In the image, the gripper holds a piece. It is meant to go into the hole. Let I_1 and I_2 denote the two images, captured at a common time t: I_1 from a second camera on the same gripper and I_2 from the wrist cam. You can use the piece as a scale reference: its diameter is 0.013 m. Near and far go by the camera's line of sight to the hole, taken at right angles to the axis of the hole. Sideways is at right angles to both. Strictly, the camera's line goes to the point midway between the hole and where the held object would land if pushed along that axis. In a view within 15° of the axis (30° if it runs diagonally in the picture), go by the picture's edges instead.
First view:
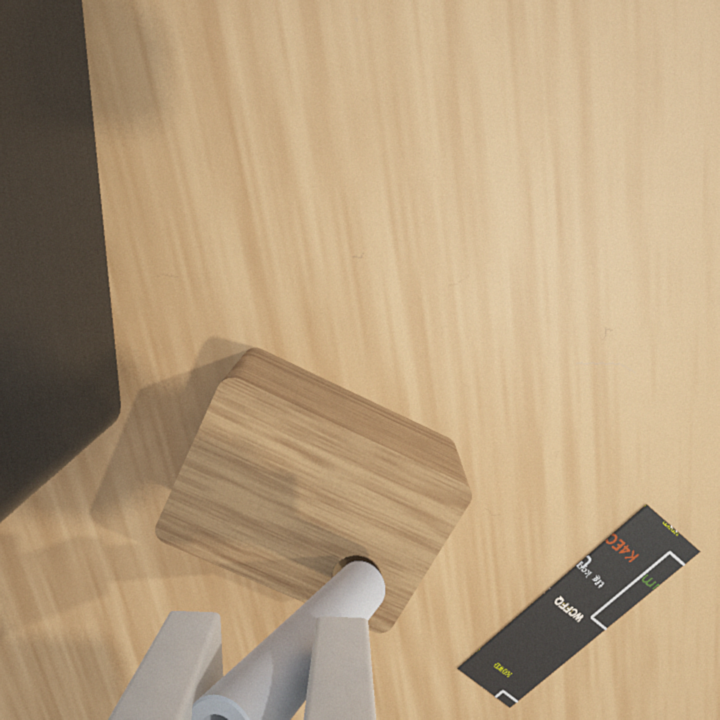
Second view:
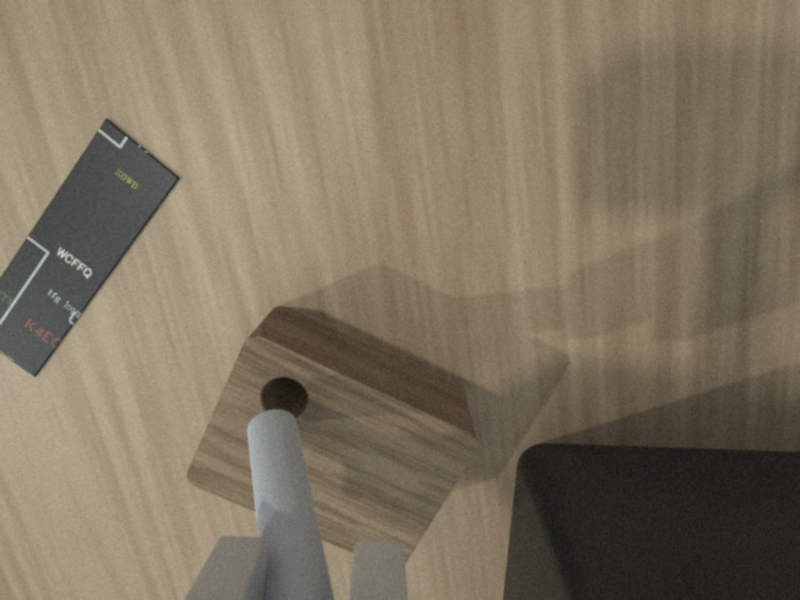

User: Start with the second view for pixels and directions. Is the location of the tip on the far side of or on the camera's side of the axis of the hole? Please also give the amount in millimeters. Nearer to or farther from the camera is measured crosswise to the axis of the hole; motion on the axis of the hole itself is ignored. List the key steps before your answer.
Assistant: The second view: tip at [272, 427], hole at [284, 399]
The first view: tip at [361, 586], hole at [356, 577]
Let g be the gap along the axis, d the offset away from the second view's camera, and s the offset to the right in the second view
s ≈ 0.4 mm
In the second view it looks 8.0 mm out along the axis: 0.49 g + 0.87 d = 8.0
In the first view it looks 2.2 mm out along the axis: 0.61 g - 0.72 d - 0.33 s = 2.2
Solving: g = 8.8 mm, d = 4.2 mm
So: far side, 4.2 mm

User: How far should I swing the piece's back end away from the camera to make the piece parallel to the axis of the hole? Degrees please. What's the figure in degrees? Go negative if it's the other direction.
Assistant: -7
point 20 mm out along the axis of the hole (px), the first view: [354, 630]
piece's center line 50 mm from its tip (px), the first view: [266, 688]
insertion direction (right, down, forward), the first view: [0.02, -0.28, 0.96]
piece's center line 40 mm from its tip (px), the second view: [294, 566]
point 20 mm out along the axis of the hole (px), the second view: [266, 436]
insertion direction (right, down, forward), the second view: [0.02, -0.28, 0.96]
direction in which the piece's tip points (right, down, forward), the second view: [-0.30, -0.52, 0.80]
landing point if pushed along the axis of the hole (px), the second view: [280, 411]
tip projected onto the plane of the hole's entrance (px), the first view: [361, 565]

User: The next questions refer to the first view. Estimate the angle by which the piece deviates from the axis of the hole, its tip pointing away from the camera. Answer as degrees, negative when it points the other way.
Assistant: +17

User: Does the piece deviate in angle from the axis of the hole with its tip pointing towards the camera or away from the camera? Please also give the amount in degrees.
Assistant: away, 17 degrees

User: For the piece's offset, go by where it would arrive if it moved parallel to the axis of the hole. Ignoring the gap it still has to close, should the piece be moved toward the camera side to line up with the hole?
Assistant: No

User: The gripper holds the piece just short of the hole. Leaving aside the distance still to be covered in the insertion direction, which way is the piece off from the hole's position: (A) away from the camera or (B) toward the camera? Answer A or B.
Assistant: B
